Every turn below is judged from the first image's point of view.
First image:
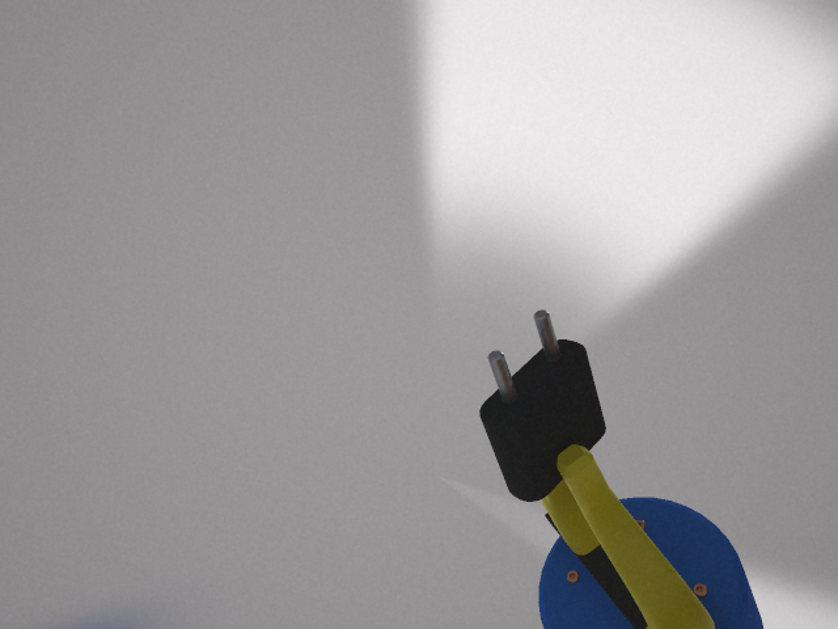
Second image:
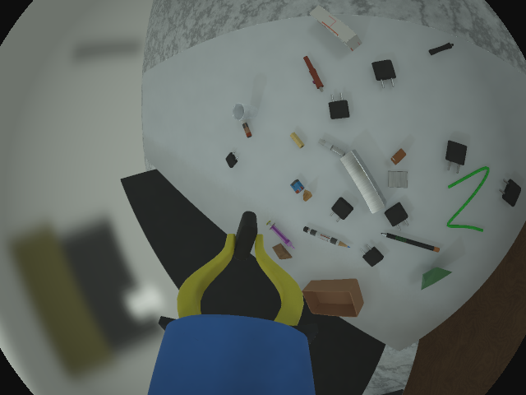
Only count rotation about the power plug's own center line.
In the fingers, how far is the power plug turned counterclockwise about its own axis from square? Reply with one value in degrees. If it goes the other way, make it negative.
18

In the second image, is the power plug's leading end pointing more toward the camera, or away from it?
away

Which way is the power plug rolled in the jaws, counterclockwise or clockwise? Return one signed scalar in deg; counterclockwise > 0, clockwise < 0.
18
